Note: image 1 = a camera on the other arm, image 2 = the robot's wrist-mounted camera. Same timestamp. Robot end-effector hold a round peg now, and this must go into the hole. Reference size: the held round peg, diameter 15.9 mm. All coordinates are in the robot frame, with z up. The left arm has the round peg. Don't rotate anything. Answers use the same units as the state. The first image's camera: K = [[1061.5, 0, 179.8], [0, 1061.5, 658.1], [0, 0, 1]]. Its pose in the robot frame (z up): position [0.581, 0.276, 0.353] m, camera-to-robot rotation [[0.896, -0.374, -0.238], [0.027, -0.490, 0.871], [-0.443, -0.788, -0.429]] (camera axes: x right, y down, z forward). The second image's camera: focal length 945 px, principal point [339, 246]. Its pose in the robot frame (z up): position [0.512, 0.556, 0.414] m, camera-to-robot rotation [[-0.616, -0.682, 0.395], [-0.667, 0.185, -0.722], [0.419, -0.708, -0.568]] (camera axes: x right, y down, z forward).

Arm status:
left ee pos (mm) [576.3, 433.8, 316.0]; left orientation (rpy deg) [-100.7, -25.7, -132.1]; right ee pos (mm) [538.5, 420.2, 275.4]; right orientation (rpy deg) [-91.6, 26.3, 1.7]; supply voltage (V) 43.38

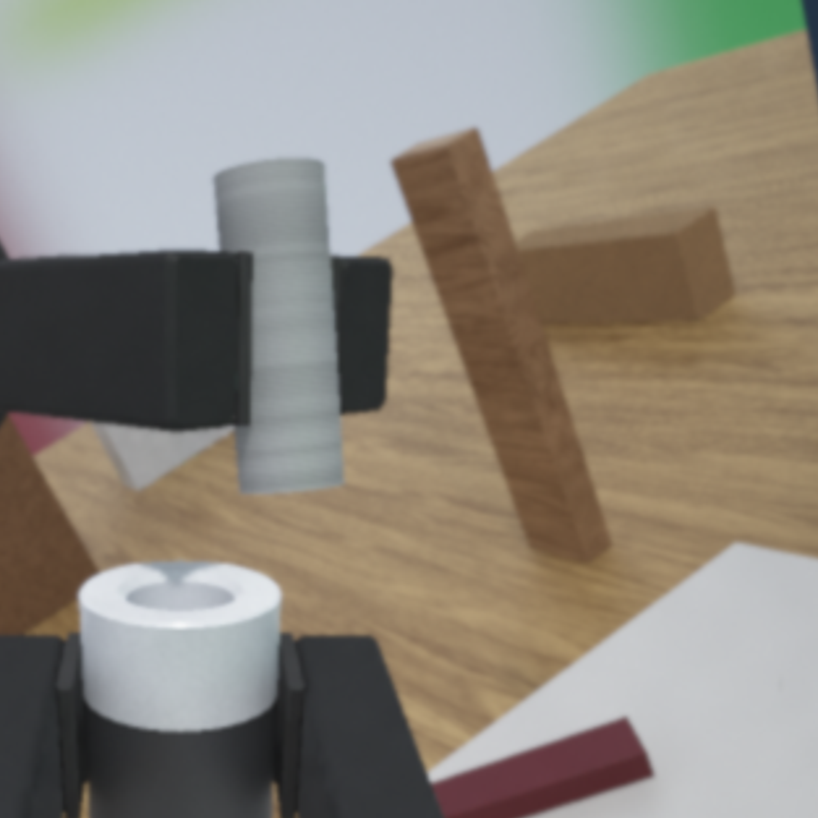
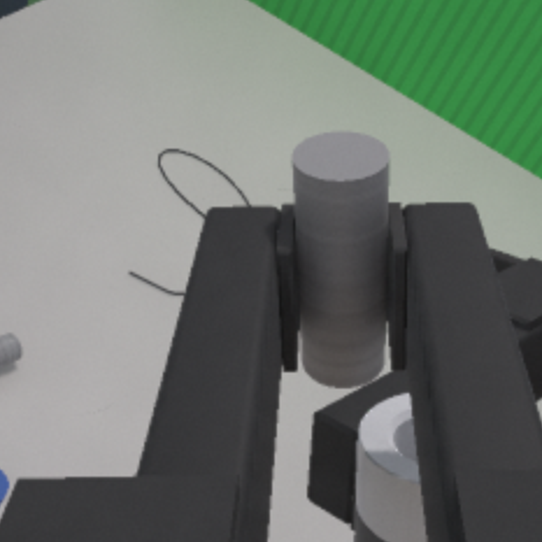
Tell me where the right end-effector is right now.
[538.5, 420.2, 275.4]
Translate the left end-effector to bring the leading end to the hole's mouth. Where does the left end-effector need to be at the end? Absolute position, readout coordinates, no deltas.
[555.9, 423.6, 312.2]
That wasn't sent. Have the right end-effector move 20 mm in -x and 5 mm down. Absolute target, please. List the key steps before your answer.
Now at [538.5, 420.2, 275.4]
Move by [-20.0, 0.0, -5.0]
x: 538.5 - 20.0 = 518.5
y: 420.2 + 0.0 = 420.2
z: 275.4 - 5.0 = 270.4
Answer: [518.5, 420.2, 270.4]
